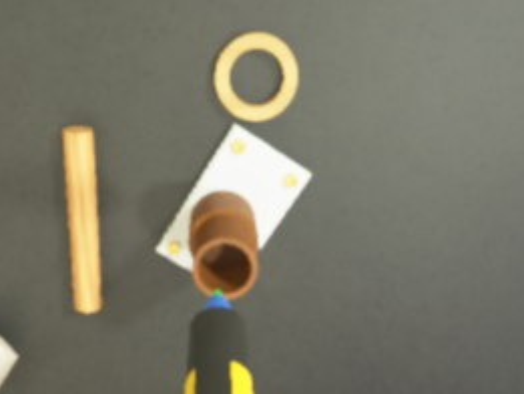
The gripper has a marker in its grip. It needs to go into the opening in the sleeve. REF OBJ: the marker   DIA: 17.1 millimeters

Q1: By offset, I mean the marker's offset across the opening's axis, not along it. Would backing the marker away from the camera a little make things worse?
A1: No

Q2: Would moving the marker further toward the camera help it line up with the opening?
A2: No

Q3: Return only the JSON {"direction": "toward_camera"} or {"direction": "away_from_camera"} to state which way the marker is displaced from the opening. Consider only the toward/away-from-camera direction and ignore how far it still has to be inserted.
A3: {"direction": "toward_camera"}

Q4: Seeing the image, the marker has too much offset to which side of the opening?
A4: The left

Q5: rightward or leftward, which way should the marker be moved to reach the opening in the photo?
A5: rightward
